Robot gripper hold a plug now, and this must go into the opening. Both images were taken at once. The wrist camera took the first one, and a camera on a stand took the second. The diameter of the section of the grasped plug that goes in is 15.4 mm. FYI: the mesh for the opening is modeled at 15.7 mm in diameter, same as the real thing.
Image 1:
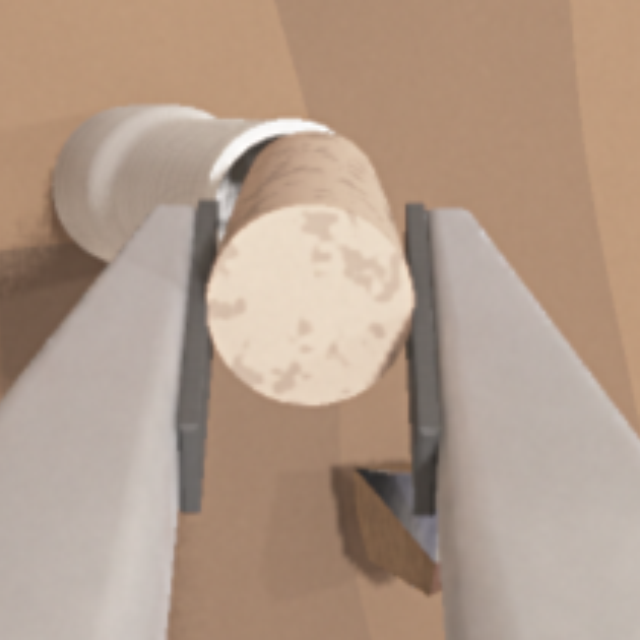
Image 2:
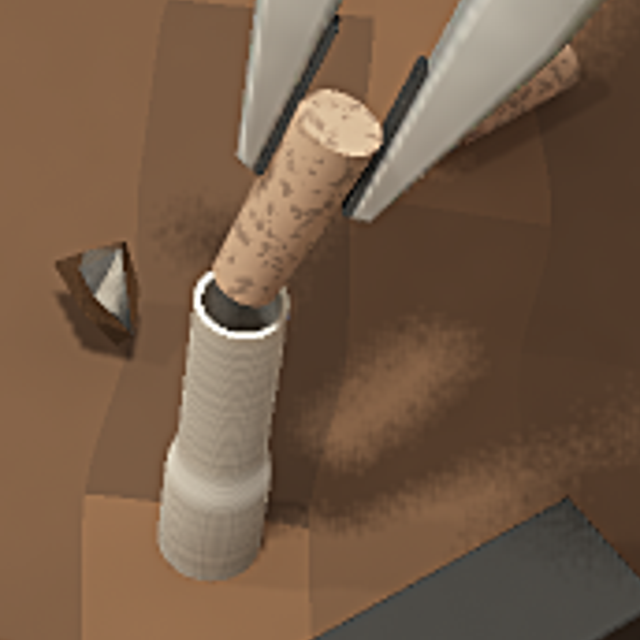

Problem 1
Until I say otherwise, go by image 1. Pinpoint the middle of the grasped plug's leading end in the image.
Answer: [311, 195]
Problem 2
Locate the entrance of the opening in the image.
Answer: [290, 209]
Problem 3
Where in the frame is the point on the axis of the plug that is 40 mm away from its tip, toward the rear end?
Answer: [310, 295]
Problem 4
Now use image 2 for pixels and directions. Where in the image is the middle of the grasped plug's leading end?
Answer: [244, 279]
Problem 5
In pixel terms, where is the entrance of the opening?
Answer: [242, 300]
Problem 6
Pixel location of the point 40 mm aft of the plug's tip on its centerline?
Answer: [332, 135]
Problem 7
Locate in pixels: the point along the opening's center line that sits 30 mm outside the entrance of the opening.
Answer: [256, 198]
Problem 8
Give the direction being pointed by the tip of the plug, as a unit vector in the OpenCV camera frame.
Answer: [-0.38, 0.69, 0.62]
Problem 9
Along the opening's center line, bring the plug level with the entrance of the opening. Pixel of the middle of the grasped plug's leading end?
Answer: [240, 307]
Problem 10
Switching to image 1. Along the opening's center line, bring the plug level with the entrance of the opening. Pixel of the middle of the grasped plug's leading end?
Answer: [288, 192]
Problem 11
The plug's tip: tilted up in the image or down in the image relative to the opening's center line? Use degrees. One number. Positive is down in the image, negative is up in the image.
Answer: -12
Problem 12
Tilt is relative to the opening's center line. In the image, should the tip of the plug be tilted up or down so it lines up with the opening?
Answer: down
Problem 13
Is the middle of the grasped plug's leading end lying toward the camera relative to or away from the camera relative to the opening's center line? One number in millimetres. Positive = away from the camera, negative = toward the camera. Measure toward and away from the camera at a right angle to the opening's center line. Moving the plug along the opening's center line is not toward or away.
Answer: -0.5
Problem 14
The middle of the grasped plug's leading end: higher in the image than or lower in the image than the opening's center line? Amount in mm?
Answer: Higher, 1.7 mm
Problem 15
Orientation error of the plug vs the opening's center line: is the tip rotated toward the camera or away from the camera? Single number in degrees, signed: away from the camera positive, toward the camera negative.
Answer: 15
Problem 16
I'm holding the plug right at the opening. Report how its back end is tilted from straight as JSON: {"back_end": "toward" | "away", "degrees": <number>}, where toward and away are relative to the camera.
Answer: {"back_end": "toward", "degrees": 15}
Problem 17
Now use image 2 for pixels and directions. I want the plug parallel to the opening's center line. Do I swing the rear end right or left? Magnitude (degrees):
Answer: Left, 18°
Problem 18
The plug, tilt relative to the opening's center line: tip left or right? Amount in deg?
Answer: Left, 18°
